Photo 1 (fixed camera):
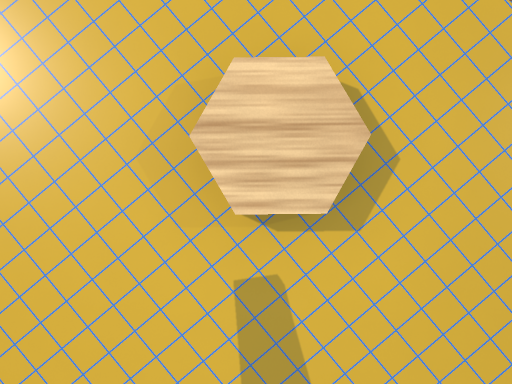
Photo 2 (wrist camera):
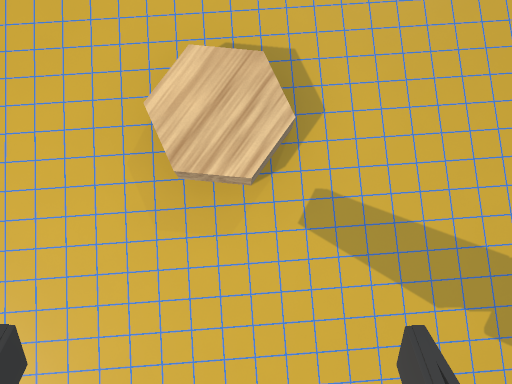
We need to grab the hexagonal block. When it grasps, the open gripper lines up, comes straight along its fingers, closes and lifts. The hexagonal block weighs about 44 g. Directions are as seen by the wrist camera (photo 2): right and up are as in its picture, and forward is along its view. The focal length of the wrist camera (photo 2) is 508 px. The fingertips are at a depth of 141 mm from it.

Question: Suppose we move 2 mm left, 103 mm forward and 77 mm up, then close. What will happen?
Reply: It slips out of the fingers as they lift.

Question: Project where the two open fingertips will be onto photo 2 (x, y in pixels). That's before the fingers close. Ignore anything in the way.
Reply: (116, 119) and (334, 121)

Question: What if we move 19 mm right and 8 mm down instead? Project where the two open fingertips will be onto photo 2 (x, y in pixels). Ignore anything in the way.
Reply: (92, 374) and (469, 374)

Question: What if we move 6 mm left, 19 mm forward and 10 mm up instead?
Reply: (30, 294) and (362, 295)
